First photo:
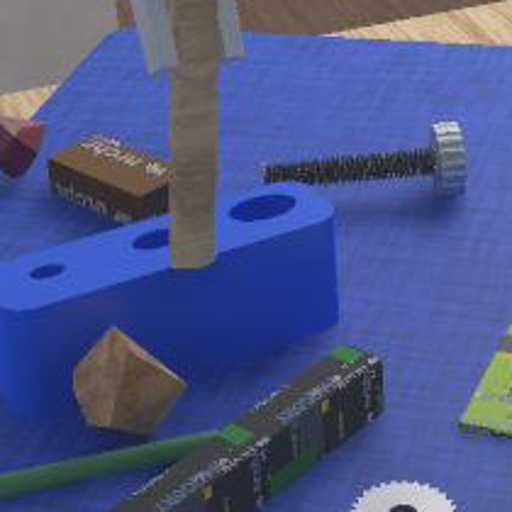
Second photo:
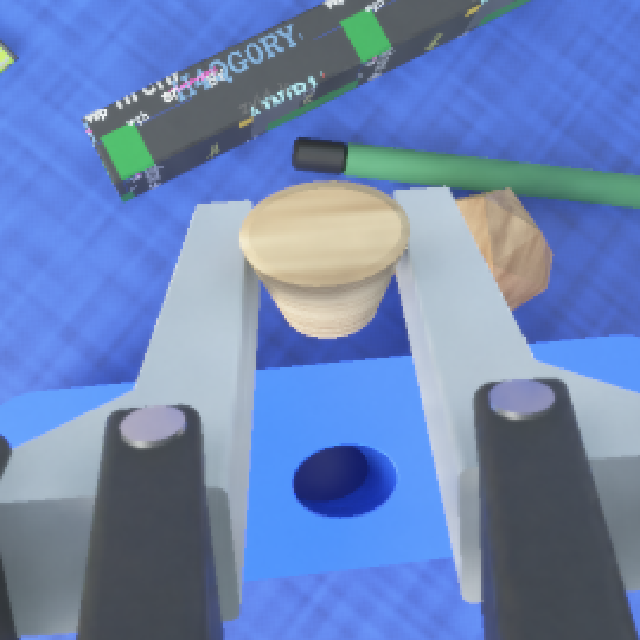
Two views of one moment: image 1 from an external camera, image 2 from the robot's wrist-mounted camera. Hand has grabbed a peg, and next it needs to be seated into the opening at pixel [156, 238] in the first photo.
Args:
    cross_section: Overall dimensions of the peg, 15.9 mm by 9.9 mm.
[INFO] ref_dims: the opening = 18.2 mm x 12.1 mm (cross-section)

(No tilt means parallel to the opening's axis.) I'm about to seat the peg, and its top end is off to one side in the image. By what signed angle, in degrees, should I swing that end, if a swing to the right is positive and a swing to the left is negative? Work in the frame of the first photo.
-5°
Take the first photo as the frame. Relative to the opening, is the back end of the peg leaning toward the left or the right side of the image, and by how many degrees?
Toward the right side, 5 degrees
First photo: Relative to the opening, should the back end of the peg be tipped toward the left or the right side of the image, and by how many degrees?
Toward the left side, 5 degrees
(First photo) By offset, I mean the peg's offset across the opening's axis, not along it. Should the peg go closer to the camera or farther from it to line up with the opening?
Farther
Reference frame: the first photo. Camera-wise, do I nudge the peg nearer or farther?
farther
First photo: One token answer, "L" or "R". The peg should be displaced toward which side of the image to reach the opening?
L
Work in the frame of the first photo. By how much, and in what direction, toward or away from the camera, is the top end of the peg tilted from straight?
3° away from the camera
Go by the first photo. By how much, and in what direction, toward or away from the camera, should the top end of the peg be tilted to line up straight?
3° toward the camera
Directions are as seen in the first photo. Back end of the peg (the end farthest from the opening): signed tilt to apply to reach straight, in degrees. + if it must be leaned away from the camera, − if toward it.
-3°
